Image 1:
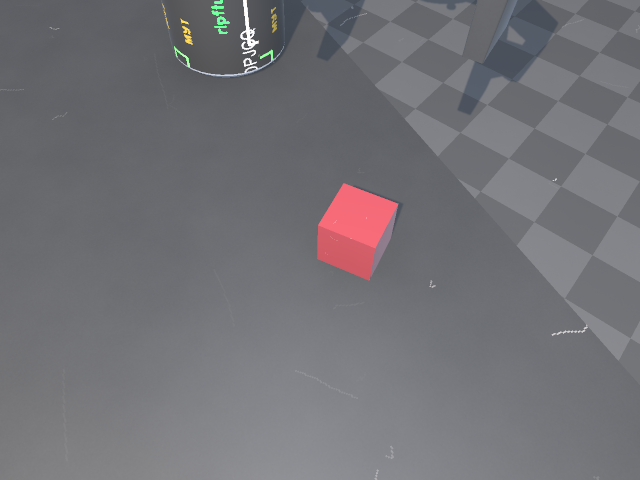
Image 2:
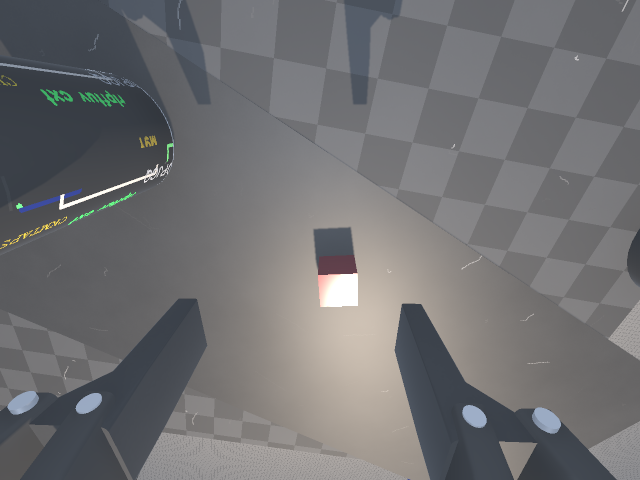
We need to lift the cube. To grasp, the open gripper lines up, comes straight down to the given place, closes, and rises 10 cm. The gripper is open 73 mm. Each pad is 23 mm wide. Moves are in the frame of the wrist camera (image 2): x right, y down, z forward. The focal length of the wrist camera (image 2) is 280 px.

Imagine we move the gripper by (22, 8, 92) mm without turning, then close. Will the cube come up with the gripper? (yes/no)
yes

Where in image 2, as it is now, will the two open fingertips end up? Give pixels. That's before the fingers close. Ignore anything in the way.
(288, 296) and (392, 298)

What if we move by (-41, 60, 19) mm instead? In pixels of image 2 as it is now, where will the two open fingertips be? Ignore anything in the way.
(127, 444) and (291, 450)

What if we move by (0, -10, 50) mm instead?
(240, 279) and (372, 282)

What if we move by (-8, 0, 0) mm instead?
(180, 323) and (375, 328)

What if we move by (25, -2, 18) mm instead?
(276, 306) and (444, 310)
